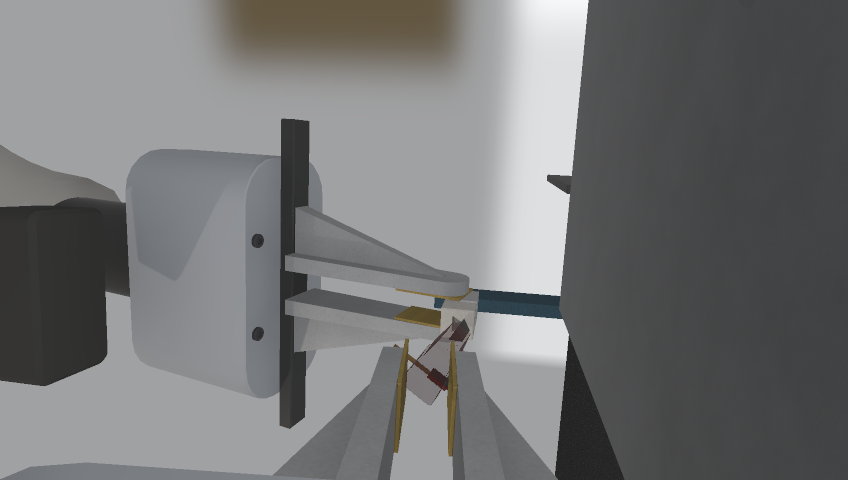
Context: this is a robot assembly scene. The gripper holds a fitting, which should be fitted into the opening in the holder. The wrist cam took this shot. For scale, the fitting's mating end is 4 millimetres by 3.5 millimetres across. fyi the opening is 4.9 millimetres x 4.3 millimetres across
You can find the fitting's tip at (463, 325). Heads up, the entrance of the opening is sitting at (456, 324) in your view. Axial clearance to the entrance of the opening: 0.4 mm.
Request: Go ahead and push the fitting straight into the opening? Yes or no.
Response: No. Tilt the fitting's tail end 8° right, pivoting on its leading end. Roll it 30° counterclockwise, as seen from its tail end. Shift the fitting 0.0021 m left. Then push it straight in.

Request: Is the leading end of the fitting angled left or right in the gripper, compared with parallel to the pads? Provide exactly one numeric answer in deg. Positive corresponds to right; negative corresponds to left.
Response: 15
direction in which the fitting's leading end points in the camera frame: [0.29, -0.14, 0.95]
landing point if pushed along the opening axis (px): (463, 325)
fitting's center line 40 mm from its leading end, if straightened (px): (447, 385)
